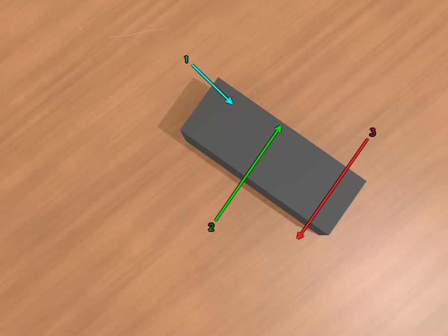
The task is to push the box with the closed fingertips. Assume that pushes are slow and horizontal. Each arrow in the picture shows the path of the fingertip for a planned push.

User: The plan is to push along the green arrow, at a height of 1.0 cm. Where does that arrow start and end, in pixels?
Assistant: From [215, 220] to [280, 126]

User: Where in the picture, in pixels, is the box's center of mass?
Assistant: [270, 159]

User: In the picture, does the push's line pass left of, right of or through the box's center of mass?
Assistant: Left of it

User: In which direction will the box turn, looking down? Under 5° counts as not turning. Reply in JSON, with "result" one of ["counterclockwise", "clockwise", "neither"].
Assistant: {"result": "clockwise"}
